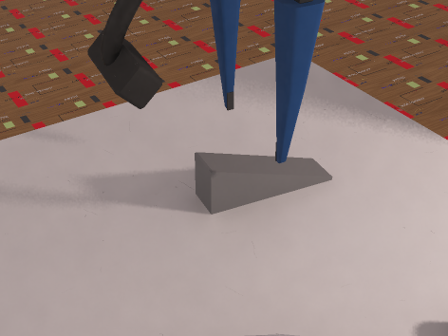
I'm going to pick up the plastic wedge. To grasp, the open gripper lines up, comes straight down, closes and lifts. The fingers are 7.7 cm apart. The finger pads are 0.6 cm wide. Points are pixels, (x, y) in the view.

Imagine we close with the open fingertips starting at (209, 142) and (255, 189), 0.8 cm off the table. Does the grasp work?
No
